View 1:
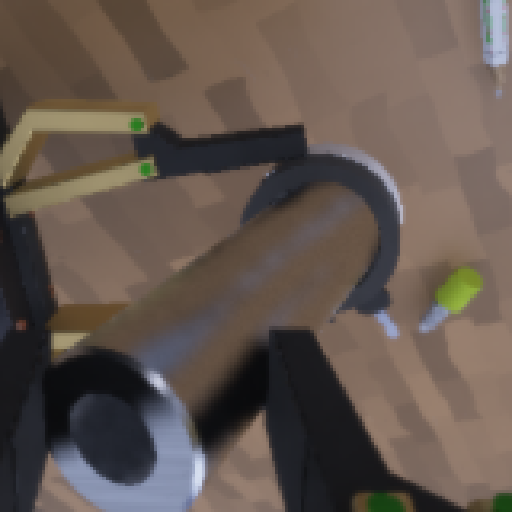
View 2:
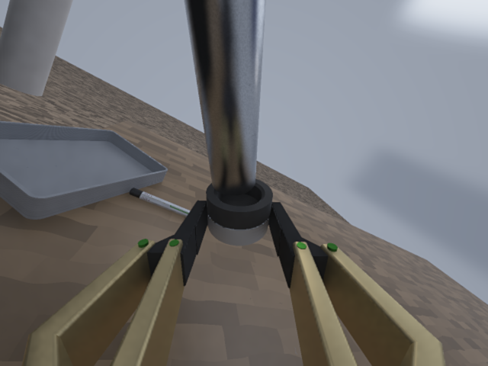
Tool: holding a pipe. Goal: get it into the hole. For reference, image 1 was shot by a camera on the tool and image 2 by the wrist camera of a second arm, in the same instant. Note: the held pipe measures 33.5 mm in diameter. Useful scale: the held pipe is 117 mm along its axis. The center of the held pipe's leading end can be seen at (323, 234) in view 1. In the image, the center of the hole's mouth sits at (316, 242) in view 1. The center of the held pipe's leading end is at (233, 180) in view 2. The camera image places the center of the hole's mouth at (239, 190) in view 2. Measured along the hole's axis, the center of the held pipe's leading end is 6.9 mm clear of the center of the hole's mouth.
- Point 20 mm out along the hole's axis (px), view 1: (308, 265)
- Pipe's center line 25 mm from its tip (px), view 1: (296, 260)
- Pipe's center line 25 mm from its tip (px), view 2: (232, 151)
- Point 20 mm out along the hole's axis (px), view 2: (240, 166)
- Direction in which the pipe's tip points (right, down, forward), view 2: [0.01, 0.79, 0.61]
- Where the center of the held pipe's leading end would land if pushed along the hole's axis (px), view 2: (233, 187)
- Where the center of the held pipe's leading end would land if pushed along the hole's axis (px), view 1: (326, 226)
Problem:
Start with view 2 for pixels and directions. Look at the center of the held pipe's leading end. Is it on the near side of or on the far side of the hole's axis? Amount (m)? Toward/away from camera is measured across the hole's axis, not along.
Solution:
0.0037 m to the far side
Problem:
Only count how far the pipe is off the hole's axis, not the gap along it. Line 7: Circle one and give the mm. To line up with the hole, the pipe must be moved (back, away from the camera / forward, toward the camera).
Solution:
Forward, toward the camera, 3.7 mm
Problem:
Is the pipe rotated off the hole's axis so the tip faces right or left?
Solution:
Right
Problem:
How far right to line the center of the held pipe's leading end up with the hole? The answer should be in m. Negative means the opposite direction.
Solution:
0.0048
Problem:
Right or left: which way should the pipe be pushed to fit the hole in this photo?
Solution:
It should be pushed to the right.
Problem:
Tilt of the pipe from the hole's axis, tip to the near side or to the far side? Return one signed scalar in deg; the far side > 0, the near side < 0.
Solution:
11
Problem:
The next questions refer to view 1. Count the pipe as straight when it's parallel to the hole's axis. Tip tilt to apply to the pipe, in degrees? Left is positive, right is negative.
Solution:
+11°
